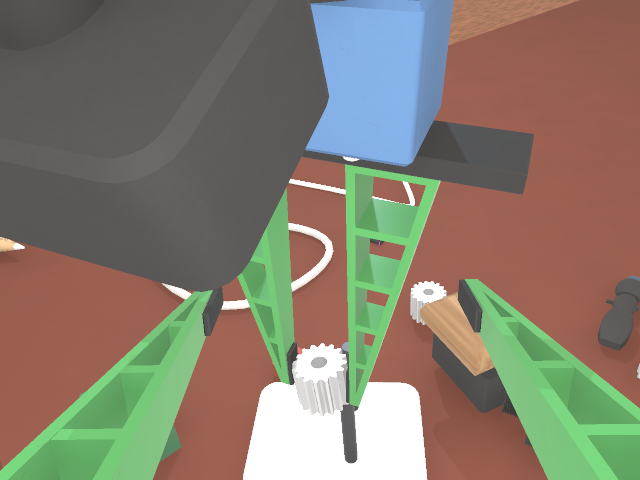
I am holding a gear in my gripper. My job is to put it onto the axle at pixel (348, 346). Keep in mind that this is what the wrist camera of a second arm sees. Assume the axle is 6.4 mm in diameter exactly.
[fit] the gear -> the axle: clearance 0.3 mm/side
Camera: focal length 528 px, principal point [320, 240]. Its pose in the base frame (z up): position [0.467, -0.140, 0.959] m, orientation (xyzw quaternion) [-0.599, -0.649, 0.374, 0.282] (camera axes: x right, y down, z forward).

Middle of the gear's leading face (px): [325, 395]
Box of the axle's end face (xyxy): [341, 341, 355, 351]
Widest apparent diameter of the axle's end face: 13 px
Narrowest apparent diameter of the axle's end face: 10 px
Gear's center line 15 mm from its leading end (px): [320, 369]
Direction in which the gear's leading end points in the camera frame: [0.14, 0.86, 0.49]
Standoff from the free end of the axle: 3.6 mm
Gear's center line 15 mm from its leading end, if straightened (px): [322, 371]
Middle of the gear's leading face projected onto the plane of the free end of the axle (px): [325, 400]
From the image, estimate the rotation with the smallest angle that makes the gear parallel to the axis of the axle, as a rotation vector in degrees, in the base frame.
[-4, 4, 0]
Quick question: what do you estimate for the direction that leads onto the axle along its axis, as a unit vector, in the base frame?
[0.00, 0.00, -1.00]
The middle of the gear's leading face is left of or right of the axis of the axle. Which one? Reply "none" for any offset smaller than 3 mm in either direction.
Left
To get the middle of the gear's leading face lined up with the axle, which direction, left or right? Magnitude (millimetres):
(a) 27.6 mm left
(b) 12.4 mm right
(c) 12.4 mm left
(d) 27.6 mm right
b
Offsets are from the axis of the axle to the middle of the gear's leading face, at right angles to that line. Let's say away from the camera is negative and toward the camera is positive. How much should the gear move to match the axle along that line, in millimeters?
-30.7 mm
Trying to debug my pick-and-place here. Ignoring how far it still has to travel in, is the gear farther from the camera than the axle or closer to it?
Closer
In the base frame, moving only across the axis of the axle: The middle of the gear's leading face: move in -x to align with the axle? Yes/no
Yes
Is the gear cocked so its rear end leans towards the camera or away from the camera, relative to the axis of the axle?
Away
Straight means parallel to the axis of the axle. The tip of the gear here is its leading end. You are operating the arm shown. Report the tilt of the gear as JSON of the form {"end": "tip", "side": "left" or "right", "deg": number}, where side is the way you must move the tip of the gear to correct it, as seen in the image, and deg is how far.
{"end": "tip", "side": "left", "deg": 3}
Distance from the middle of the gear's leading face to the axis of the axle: 33.1 mm
